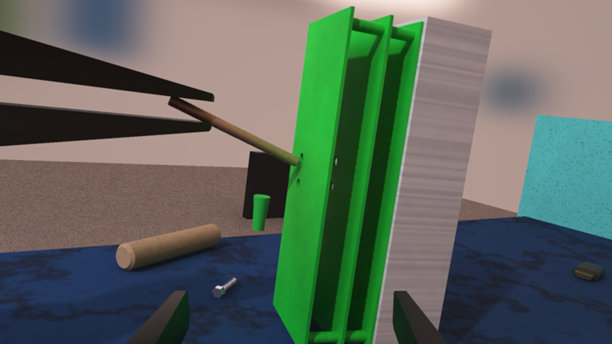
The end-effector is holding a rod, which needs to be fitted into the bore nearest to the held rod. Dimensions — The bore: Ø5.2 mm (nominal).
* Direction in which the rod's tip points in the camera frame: [0.84, 0.41, 0.35]
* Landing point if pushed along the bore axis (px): (301, 162)
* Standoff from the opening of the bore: 2 mm
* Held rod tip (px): (297, 162)
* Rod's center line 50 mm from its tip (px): (202, 115)
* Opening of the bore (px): (301, 158)
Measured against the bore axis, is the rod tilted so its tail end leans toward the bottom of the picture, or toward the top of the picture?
Up
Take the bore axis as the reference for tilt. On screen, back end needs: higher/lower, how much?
Lower, 19.8°
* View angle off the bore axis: 71.5°
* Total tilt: 19.9°
